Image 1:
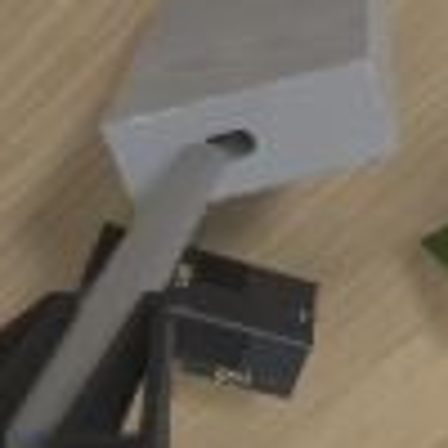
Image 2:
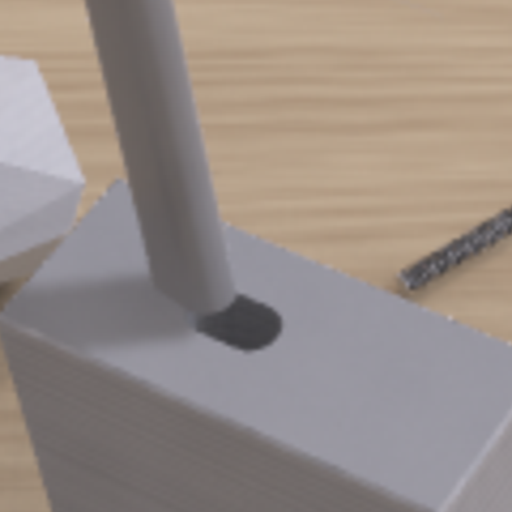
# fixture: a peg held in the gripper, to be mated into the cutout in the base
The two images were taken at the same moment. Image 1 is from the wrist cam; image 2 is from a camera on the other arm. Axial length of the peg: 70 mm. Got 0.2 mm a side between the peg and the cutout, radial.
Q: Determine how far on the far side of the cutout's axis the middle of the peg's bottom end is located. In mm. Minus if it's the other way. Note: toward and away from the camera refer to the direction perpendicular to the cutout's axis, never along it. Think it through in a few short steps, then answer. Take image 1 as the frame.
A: Image 1: tip at (203, 155), cutout at (228, 146)
Image 2: tip at (195, 290), cutout at (233, 319)
Let g be the gap along the axis, d the offset away from image 1's camera, and s the offset to the right in image 1
s ≈ -3.5 mm
In image 1 it looks 2.2 mm out along the axis: 0.5 g + 0.87 d + 0.02 s = 2.2
In image 2 it looks 3.1 mm out along the axis: 0.64 g - 0.22 d - 0.73 s = 3.1
Solving: g = 1.5 mm, d = 1.8 mm
Final answer: 1.8

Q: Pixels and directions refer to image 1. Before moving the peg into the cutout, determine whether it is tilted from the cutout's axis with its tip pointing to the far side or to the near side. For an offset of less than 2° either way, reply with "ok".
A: ok

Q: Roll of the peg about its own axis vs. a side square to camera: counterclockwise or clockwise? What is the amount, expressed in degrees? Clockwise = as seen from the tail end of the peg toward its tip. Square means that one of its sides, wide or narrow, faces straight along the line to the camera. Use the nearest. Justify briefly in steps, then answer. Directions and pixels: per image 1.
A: Across its tip, its midline runs from (181, 155) to (226, 155)
Square to the camera, that would run from (183, 145) to (223, 166)
So it's rolled about 31° counterclockwise
Final answer: counterclockwise, 31°

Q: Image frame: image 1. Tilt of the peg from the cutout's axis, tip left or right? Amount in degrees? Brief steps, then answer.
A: Tip at (203, 155)
50 mm back along its center line: (102, 336)
If it were straight, that would be at (149, 354)
The difference has a component of 50.8 px left
At about 8.28 px/mm, that's 50.8 / 8.28 = 6.1 mm
Its tail end leans asin(6.1 / 50) = 7° that way, so its tip points right
Final answer: right, 7°

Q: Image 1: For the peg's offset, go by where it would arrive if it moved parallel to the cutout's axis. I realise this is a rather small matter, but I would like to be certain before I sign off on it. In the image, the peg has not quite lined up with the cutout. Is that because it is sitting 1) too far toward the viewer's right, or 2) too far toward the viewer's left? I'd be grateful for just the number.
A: 2

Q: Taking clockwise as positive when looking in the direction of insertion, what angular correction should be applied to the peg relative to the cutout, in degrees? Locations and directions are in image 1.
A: -13°

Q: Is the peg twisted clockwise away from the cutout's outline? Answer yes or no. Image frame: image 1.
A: Yes
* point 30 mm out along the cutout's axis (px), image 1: (204, 249)
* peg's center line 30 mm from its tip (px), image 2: (133, 21)
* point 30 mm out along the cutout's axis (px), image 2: (185, 81)
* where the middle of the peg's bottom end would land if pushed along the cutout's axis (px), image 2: (197, 301)
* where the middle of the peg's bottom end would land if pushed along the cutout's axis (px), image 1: (205, 151)
